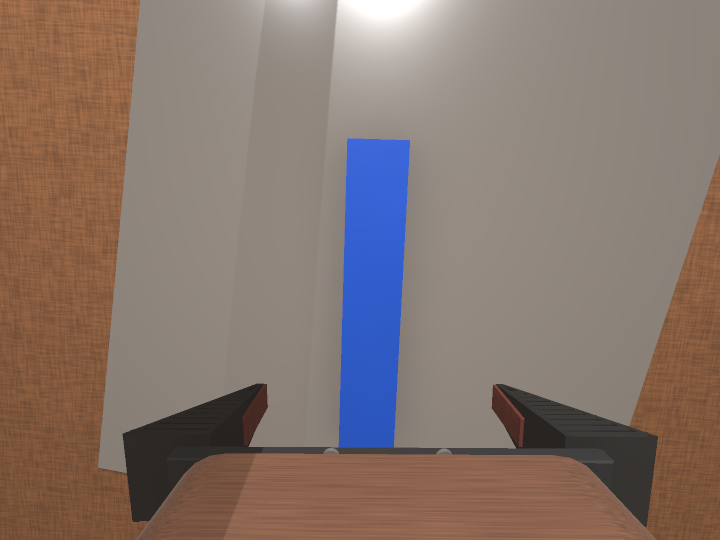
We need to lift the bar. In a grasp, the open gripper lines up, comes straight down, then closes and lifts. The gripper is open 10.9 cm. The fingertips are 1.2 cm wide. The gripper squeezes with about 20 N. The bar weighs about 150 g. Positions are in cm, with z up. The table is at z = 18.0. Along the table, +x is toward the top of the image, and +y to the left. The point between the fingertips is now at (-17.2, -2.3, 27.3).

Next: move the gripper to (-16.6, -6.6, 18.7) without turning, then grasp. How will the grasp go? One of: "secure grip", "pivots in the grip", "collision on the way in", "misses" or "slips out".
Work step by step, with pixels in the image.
Open fingertips: (358, 328) and (503, 328)
Their height above the table: 0.7 cm
Way in: a finger hits the bar at (357, 324).
Answer: collision on the way in

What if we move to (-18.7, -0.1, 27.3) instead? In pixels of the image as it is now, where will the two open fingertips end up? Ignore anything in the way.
(225, 423) and (446, 424)

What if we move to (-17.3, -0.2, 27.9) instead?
(220, 404) and (452, 405)

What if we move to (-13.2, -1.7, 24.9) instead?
(267, 304) and (468, 303)

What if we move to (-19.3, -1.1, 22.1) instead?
(275, 384) and (440, 384)
